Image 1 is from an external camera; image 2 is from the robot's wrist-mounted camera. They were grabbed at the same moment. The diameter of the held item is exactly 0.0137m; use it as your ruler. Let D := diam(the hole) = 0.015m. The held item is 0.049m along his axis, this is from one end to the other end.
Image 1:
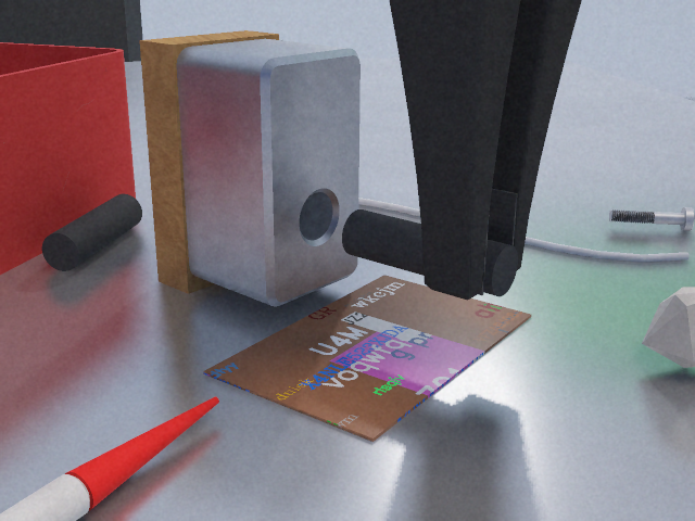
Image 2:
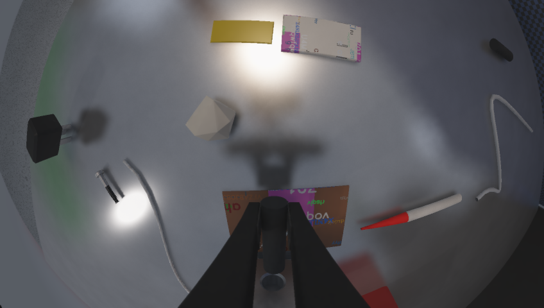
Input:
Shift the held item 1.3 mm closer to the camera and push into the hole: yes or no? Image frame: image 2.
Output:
No. Tilt the held item's tail end 3 deg right, pivoting on its leading end. Then make that move, and guide it straight in.
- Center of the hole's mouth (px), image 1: x=319, y=217
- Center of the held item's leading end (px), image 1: x=356, y=232
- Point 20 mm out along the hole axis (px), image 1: x=370, y=231
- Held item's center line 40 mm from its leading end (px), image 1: x=475, y=263
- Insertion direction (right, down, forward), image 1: [-0.76, -0.24, 0.61]
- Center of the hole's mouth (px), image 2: x=272, y=281
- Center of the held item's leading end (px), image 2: x=274, y=266
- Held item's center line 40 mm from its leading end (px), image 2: x=274, y=216
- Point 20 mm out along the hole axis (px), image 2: x=274, y=262
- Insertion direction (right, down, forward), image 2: [-0.05, 0.97, 0.25]
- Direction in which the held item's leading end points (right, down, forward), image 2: [0.00, 0.97, 0.25]
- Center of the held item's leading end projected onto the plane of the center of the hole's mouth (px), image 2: x=273, y=280
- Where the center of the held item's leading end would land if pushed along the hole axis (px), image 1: x=319, y=221
